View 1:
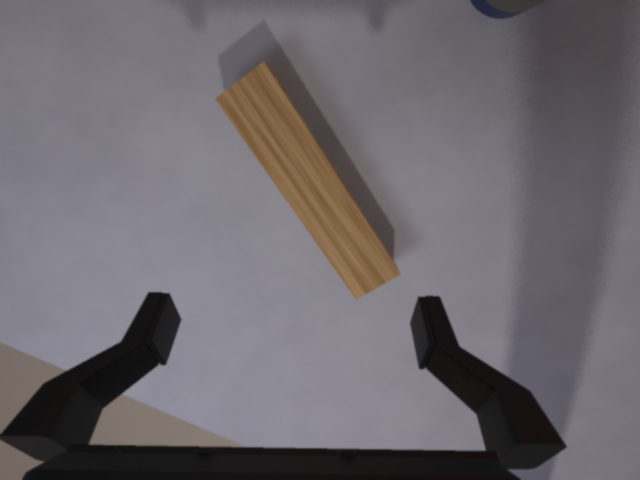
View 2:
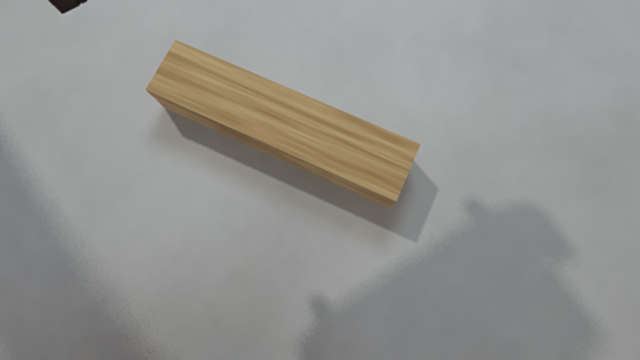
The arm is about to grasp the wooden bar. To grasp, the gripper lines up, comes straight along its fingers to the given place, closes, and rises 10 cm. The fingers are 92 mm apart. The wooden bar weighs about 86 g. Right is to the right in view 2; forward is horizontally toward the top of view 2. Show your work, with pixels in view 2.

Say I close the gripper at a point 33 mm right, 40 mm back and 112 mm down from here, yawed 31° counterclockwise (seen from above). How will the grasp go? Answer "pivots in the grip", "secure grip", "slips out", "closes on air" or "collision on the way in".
Open fingertips: (285, 217) and (359, 84)
Their height above the table: 16 mm
Way in: clear.
The fingers overlap it by 15 mm from their tips.
Width at the pads: 35 mm
Once gripped, the pads press on it head-on.
Weight: about 86 g
Center of mass: (282, 124)
The pads can hold that.
Answer: secure grip
